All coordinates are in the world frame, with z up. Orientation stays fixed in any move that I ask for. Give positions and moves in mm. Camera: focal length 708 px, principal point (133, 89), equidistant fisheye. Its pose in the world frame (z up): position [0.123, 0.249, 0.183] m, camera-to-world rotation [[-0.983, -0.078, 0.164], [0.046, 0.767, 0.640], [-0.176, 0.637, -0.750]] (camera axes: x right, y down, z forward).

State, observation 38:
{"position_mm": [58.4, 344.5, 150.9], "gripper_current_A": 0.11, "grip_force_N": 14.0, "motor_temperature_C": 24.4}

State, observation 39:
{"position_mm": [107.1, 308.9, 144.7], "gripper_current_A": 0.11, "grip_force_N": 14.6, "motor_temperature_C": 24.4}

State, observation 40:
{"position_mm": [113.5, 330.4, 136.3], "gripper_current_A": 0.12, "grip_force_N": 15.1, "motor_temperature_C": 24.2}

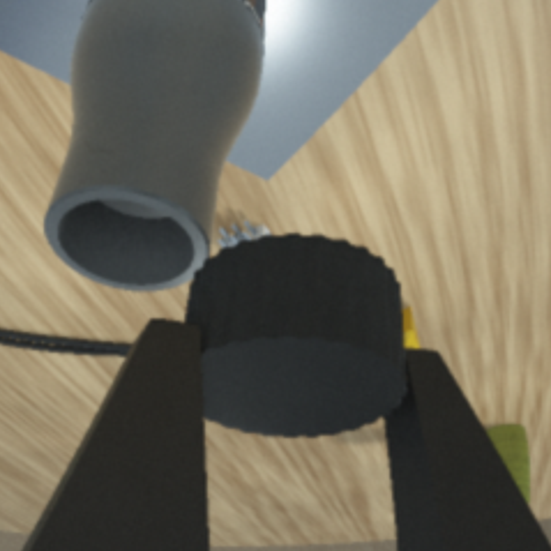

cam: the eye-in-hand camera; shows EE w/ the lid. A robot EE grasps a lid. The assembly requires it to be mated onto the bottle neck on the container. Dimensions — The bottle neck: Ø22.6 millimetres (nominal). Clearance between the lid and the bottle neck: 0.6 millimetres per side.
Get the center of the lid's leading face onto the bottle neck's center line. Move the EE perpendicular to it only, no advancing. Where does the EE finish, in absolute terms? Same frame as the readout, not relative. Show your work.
Now at [113.5, 330.4, 136.3]
Move by [23.5, -8.4, 0.0]
x: 113.5 + 23.5 = 137.0
y: 330.4 - 8.4 = 322.0
z: 136.3 + 0.0 = 136.3
Final answer: [137.0, 322.0, 136.3]
